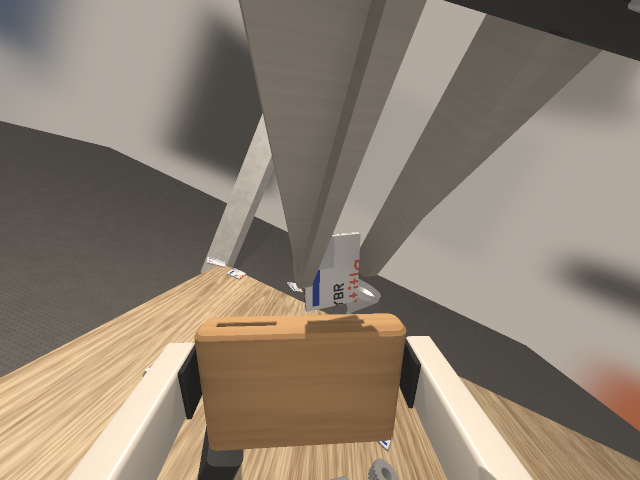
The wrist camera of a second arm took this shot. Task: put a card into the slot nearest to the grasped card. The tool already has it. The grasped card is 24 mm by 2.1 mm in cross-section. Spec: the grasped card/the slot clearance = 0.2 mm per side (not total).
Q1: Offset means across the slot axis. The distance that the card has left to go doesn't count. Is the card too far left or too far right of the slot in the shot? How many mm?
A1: Left, 2.1 mm

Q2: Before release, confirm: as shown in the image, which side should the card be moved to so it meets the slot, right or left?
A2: Right

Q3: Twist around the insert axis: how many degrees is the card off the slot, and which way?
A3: 17°, counterclockwise

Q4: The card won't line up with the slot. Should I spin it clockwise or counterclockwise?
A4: Spin it 17° clockwise.

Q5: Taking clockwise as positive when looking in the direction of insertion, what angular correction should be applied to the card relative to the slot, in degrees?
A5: 17°

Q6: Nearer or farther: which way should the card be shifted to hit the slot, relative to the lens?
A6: Nearer

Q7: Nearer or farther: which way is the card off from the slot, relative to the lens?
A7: Farther

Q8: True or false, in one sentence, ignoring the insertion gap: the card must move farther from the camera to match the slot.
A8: False, it must not move farther from the camera.

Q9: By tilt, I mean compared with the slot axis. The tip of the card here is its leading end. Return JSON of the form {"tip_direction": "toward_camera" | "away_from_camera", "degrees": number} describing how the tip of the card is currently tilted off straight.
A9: {"tip_direction": "away_from_camera", "degrees": 2}

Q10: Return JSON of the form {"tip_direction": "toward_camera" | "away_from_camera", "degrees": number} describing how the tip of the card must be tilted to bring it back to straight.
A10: {"tip_direction": "toward_camera", "degrees": 2}
